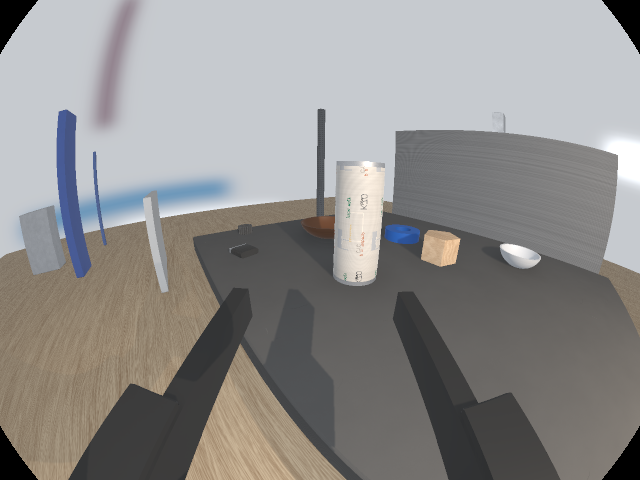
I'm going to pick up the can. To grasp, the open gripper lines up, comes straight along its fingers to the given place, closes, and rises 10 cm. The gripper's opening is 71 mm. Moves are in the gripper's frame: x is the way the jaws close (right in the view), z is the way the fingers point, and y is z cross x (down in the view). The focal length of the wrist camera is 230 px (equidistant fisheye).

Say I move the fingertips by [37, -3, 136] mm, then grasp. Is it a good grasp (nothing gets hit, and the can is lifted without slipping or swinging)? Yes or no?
No
